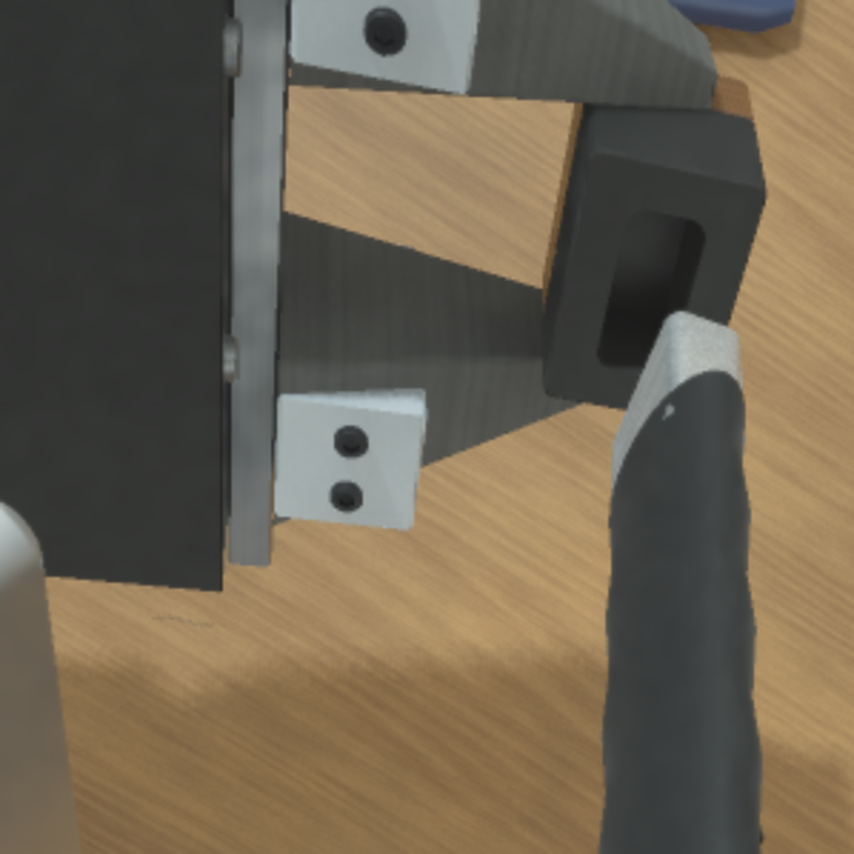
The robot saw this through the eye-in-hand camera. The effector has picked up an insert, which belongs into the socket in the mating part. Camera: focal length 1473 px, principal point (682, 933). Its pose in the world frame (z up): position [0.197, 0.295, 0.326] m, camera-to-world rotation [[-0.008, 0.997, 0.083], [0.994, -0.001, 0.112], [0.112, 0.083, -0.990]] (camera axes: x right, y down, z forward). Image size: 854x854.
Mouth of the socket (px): (649, 298)
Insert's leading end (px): (674, 391)
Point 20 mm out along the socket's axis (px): (658, 404)
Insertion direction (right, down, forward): [-0.06, -0.81, 0.58]
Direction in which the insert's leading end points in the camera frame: [-0.01, -0.82, 0.57]
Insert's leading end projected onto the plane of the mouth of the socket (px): (664, 287)
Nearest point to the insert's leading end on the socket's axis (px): (658, 402)
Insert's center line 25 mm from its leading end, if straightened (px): (689, 549)
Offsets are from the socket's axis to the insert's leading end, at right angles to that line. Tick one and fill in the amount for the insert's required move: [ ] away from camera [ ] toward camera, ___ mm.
Away from camera, 1.1 mm
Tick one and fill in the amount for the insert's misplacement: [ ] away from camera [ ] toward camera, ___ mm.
Toward camera, 1.1 mm
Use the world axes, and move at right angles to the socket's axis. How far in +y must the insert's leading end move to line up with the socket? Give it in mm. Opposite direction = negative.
-1.6
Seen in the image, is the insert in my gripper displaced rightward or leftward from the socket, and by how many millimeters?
Rightward, 1.8 mm
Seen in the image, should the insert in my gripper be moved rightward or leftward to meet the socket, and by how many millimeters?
Leftward, 1.8 mm
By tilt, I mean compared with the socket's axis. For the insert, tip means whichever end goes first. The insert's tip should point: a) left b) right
a
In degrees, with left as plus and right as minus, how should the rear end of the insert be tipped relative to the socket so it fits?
-3°
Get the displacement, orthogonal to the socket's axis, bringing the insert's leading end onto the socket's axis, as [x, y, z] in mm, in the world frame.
[0.9, -1.6, -1.1]
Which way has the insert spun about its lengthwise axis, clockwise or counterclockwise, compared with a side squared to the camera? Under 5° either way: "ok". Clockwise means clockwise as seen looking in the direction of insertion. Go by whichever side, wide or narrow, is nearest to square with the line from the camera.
Clockwise
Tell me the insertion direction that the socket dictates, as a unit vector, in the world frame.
[-0.76, 0.01, -0.65]
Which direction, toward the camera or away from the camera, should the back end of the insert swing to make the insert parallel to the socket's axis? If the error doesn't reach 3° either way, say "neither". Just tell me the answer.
neither
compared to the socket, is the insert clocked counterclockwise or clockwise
clockwise
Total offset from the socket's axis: 2.1 mm
